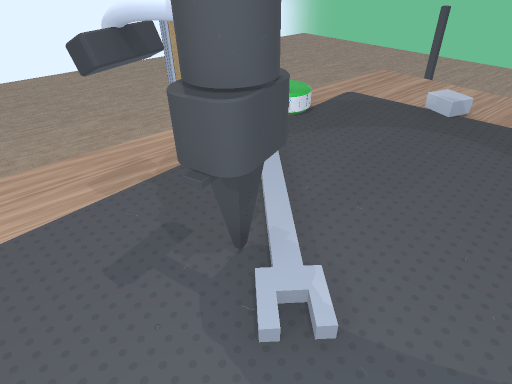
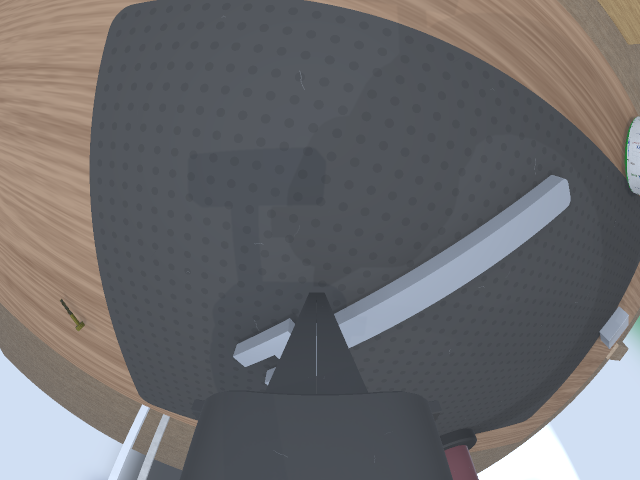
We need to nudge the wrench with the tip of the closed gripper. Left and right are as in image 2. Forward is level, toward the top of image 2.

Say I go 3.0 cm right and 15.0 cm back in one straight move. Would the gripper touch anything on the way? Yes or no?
Yes
